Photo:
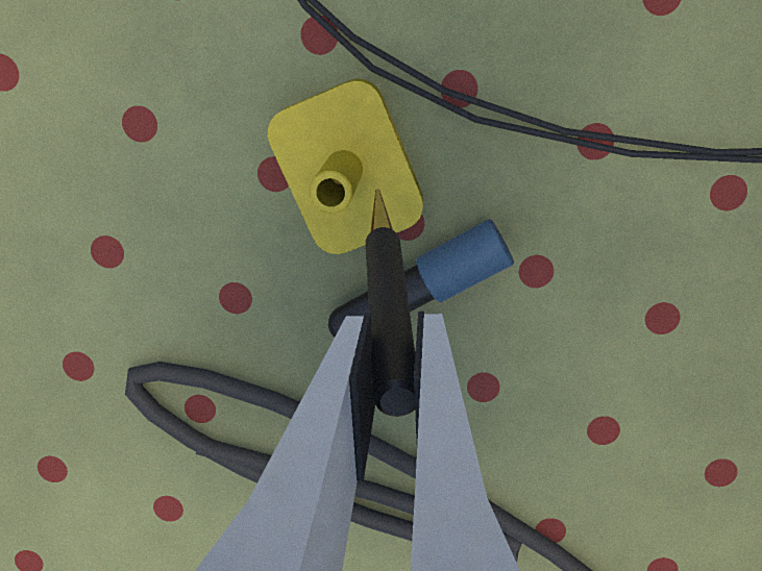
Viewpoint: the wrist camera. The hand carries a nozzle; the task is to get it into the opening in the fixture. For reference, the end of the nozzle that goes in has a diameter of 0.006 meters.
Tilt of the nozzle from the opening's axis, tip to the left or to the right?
left
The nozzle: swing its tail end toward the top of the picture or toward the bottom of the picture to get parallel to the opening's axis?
up
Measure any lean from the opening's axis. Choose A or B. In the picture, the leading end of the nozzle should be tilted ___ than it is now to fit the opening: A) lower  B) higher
A
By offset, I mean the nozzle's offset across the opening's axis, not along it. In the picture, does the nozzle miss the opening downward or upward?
It misses upward in the picture.
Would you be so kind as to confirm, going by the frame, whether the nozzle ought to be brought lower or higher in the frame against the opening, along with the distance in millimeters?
Lower, 2 mm
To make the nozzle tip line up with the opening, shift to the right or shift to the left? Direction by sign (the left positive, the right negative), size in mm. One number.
12
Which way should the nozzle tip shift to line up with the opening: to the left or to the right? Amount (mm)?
12 mm left
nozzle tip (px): (377, 191)
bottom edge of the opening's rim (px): (330, 206)
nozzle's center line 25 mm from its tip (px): (382, 236)
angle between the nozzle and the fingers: 13°
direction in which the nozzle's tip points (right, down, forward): [-0.05, -0.53, 0.85]
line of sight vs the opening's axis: 14°
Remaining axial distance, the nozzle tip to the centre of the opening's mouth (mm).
Can't tell exactly from nearly end-on: roughly 0 to 15 mm. A look from the side would help.
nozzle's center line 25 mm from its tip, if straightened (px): (369, 215)
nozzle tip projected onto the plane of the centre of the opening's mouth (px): (379, 187)
